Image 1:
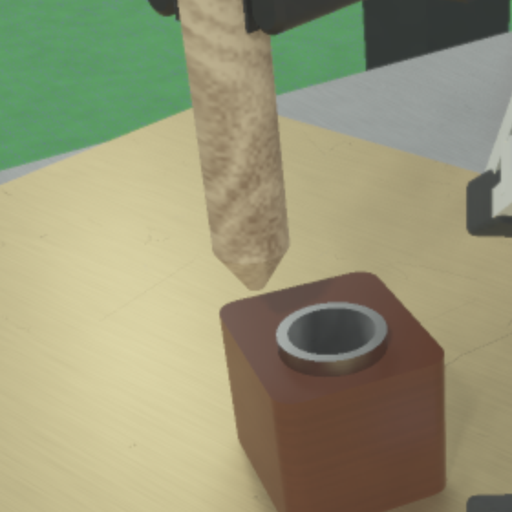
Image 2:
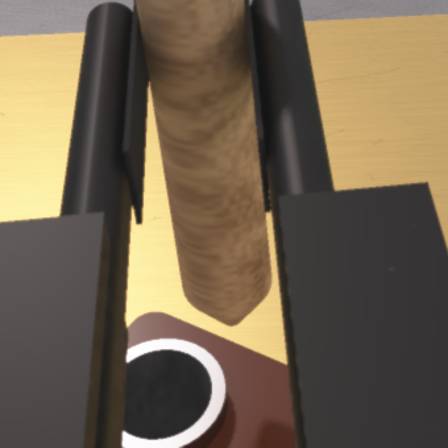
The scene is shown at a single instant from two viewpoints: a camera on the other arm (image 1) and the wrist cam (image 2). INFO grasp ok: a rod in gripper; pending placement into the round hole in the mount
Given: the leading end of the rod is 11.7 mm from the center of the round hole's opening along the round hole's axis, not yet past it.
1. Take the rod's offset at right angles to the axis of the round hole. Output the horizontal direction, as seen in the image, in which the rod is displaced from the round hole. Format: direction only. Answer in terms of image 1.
left
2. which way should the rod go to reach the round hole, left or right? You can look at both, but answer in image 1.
right
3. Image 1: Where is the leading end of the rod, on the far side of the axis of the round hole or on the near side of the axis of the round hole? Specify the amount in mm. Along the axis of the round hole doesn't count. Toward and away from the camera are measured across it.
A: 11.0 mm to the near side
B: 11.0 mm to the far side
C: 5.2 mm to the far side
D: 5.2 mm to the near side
C
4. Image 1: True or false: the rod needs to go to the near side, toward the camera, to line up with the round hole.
True
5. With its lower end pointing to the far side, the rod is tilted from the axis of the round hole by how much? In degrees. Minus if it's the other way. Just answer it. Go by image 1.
-1
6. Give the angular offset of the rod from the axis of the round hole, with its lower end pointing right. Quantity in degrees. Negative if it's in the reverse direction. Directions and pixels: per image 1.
0
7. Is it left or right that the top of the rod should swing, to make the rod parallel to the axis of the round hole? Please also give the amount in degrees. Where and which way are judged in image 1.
0°
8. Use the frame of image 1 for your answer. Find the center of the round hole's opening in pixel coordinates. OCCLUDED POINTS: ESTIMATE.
[331, 330]
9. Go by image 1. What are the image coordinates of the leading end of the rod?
[256, 286]
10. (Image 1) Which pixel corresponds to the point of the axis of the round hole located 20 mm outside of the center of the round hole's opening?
[326, 260]
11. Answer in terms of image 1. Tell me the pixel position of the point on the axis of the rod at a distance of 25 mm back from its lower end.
[245, 193]
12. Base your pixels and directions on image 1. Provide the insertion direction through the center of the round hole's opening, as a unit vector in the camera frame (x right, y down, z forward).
[0.01, 0.83, 0.56]
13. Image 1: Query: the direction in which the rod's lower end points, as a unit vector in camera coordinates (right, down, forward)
[0.00, 0.84, 0.54]
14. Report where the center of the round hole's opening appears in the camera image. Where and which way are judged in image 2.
[159, 392]
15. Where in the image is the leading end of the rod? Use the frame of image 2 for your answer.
[231, 318]
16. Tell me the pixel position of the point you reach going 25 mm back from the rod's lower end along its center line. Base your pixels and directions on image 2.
[220, 231]
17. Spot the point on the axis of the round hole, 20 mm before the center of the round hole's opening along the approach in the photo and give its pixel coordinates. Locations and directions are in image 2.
[146, 325]
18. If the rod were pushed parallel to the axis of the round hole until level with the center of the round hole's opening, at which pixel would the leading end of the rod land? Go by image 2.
[237, 356]
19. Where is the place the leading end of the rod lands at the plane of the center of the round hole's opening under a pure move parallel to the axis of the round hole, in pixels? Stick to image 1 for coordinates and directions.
[261, 326]
